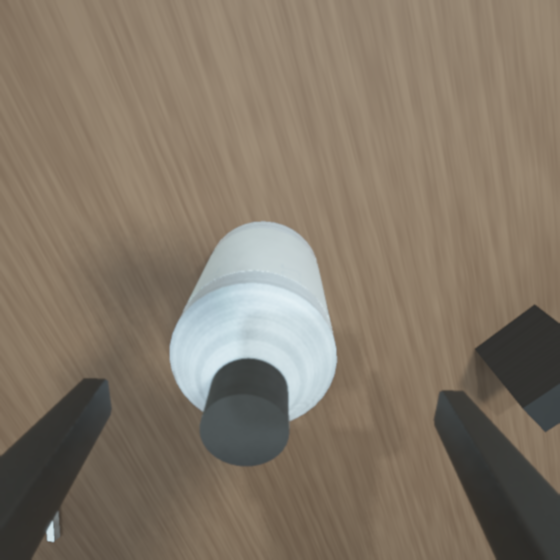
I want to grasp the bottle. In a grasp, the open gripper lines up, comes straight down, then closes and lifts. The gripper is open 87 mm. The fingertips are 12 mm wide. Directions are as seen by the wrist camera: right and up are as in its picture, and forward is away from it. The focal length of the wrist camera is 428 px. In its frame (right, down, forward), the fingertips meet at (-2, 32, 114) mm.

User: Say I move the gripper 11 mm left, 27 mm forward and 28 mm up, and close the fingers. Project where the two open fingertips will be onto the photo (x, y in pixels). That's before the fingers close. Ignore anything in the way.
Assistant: (109, 287) and (372, 296)

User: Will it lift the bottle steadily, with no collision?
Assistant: No.
